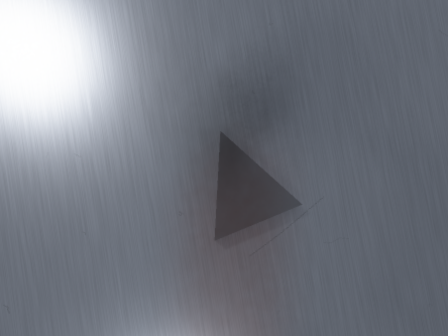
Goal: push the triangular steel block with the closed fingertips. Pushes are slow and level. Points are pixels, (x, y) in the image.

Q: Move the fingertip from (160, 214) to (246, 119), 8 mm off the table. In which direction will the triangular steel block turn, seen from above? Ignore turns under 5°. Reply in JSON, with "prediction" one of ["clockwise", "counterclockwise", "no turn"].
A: {"prediction": "clockwise"}
